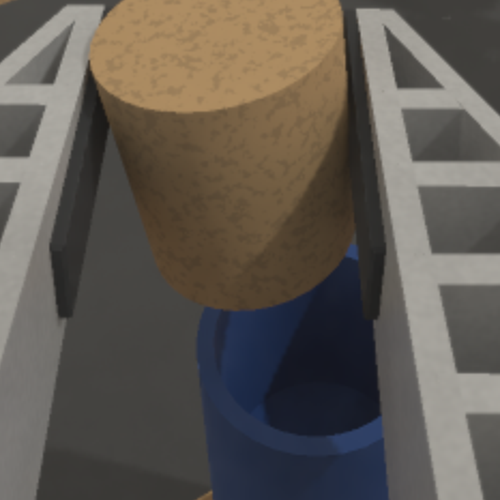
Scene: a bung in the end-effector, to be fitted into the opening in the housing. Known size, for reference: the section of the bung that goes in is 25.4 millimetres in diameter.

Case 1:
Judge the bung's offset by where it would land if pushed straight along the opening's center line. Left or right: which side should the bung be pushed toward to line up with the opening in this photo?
right
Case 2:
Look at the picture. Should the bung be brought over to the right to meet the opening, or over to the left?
right
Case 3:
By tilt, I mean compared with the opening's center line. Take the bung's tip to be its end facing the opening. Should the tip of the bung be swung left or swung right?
It should be swung left.
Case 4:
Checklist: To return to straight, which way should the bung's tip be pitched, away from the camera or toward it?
The tip should be pitched 3° away from the camera.
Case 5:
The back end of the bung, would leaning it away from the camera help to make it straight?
No
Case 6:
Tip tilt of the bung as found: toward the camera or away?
As found, the tip is tilted 3° toward the camera.
